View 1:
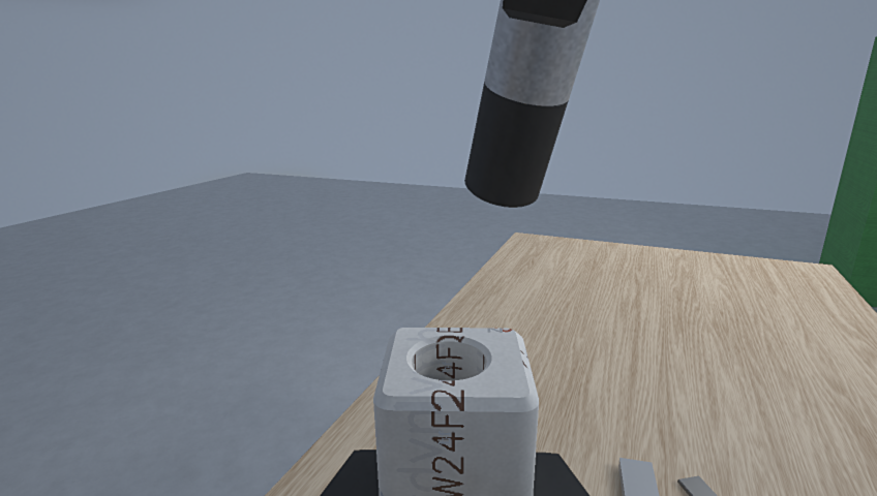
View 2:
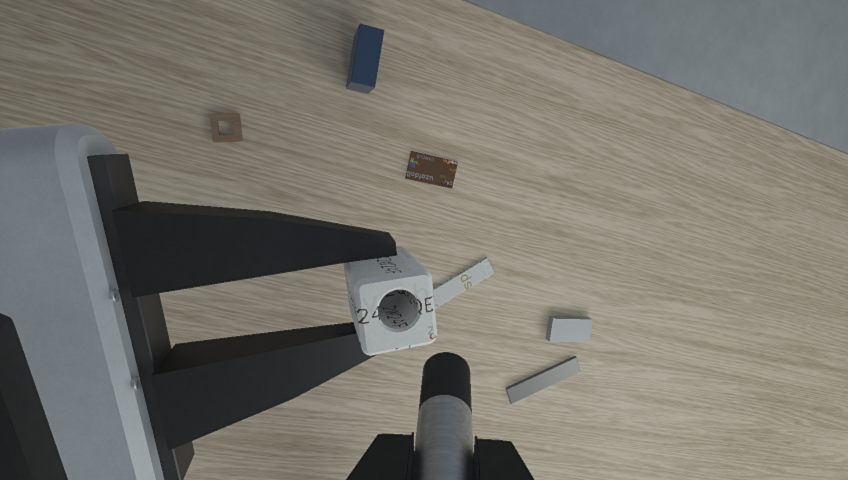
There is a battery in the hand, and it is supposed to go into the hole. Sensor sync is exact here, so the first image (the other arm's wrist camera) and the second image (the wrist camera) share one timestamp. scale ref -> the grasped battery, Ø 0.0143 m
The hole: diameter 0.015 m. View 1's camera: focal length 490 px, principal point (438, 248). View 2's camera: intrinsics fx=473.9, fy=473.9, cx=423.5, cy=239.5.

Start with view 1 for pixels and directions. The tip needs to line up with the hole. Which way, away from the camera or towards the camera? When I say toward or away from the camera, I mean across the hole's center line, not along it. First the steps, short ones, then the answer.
View 1: tip at (501, 187), hole at (449, 356)
View 2: tip at (446, 371), hole at (399, 310)
Let g be the gap along the axis, d the offset away from view 1's camera, and s the offset to the right in view 1
s ≈ 9.6 mm
In view 1 it looks 31.2 mm out along the axis: 0.86 g + 0.52 d - 0.03 s = 31.2
In view 2 it looks 2.5 mm across the axis (right is positive): 0.9 d - 0.44 s = 2.5
Solving: g = 32.1 mm, d = 7.5 mm
Answer: towards

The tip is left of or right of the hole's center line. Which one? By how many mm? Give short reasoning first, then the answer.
Tip at (501, 187), hole at (449, 356)
Gap along the axis ≈ 32.3 mm
Pushed straight in, it lands at (496, 338)
Its miss has a component of 47.1 px right
Scale that way ≈ 4.91 px/mm
Offset = 47.1 / 4.91 = 9.6 mm
Answer: right, 9.6 mm

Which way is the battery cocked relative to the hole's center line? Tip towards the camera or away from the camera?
away
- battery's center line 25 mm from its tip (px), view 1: (535, 53)
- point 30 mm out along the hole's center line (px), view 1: (448, 208)
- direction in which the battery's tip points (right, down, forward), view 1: [-0.14, 0.78, 0.61]
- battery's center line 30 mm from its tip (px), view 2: (443, 448)
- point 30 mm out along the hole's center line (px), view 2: (419, 342)
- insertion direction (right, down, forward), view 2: [-0.25, -0.18, 0.95]
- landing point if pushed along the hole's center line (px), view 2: (420, 332)

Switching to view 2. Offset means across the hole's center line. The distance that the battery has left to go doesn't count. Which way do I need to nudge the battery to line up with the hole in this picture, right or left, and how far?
Left, 8.0 mm

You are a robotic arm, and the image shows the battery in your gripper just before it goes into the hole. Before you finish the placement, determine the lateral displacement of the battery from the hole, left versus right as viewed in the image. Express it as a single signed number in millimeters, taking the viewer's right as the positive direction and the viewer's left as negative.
+8.0 mm
